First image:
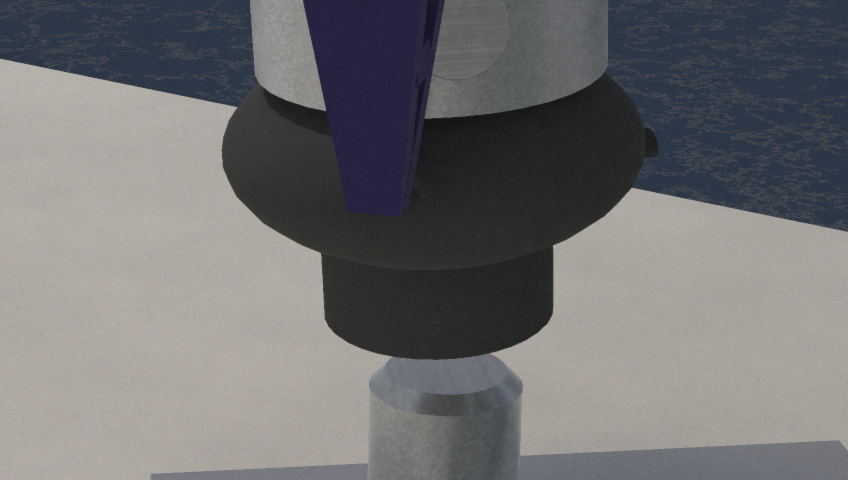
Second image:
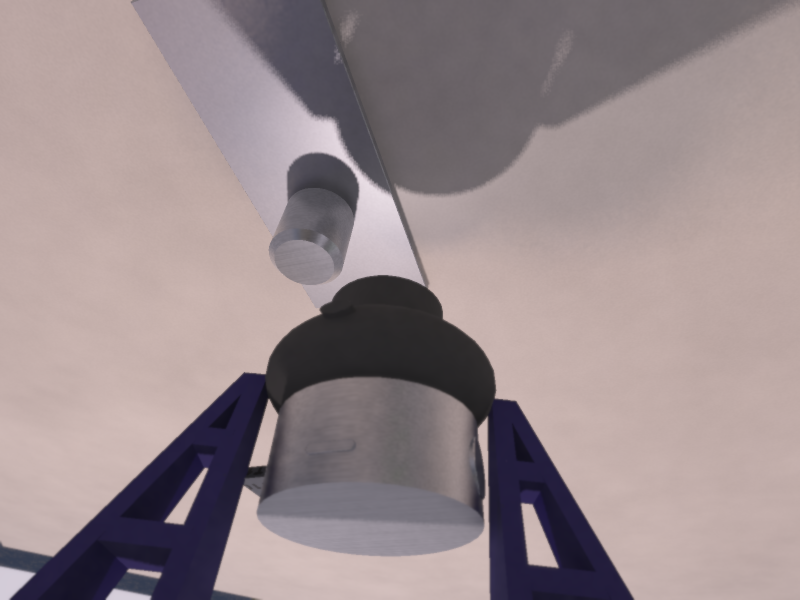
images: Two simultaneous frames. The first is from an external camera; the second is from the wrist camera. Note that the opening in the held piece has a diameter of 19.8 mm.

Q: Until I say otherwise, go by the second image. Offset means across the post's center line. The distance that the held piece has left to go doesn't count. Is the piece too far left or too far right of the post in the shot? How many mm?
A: Right, 22 mm
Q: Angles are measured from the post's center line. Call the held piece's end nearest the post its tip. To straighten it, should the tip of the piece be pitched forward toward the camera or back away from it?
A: The tip should be pitched back away from the camera.
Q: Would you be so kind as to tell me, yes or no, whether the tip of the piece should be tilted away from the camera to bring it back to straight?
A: Yes
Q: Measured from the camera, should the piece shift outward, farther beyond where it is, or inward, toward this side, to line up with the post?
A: Outward
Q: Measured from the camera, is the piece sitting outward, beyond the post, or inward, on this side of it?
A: Inward
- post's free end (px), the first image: (446, 369)
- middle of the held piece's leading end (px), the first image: (438, 310)
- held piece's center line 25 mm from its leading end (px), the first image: (432, 97)
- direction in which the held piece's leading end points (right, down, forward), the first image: [0.03, 0.93, 0.37]
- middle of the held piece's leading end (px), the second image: (386, 313)
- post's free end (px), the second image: (304, 263)
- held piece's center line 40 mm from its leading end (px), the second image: (373, 490)
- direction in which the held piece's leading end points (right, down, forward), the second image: [0.04, -0.75, 0.66]
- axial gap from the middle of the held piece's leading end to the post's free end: 17 mm
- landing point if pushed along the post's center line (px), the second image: (394, 263)
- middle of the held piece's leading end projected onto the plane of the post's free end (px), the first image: (435, 450)
